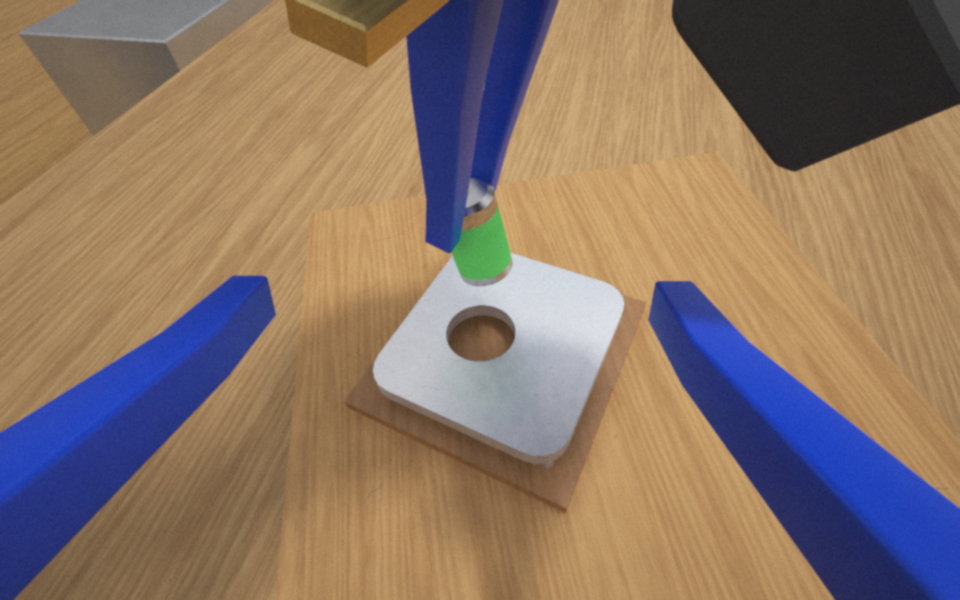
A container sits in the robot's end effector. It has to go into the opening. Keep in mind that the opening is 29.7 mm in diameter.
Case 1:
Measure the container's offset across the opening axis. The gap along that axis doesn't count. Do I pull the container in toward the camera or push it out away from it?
Pull it in toward the camera, 11.3 mm.

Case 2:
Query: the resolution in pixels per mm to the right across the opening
2.4

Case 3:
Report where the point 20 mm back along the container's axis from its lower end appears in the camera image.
[475, 232]

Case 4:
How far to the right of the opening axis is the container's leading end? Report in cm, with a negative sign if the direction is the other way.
0.48

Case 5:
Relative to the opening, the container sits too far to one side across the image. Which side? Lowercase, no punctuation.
right

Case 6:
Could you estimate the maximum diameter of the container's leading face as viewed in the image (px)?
44

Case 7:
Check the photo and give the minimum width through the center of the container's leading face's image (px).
29

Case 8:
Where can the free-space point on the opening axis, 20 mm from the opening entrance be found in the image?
[477, 301]

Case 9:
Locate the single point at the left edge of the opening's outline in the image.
[445, 335]

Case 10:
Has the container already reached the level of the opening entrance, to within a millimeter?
No

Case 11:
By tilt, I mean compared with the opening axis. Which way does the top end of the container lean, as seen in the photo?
Left

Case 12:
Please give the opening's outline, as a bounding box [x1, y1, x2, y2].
[446, 305, 515, 361]

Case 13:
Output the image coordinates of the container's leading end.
[487, 270]

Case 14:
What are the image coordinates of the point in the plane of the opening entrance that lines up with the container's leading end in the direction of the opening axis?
[490, 310]

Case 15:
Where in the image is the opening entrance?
[480, 332]

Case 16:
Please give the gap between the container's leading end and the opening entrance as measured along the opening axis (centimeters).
2.54

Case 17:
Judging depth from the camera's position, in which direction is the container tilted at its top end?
Away from the camera's position

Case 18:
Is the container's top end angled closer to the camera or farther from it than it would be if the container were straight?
It's angled farther from the camera.
